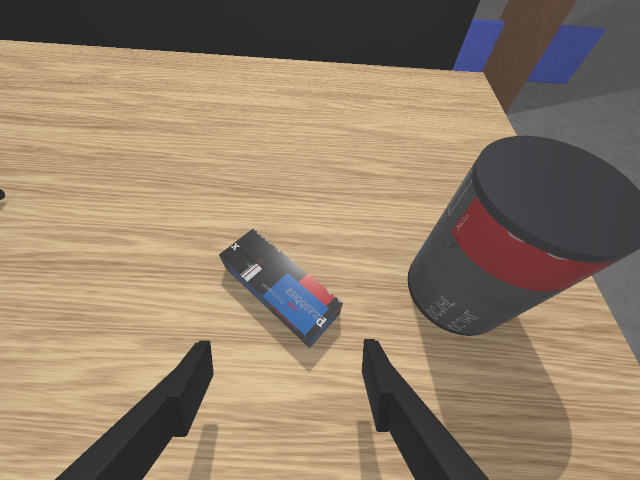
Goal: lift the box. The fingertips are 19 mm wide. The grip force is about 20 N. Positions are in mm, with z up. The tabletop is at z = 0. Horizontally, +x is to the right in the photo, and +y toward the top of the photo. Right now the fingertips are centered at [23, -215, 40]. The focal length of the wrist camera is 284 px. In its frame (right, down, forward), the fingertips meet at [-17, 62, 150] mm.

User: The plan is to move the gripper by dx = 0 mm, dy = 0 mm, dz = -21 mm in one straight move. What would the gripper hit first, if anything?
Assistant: Nothing
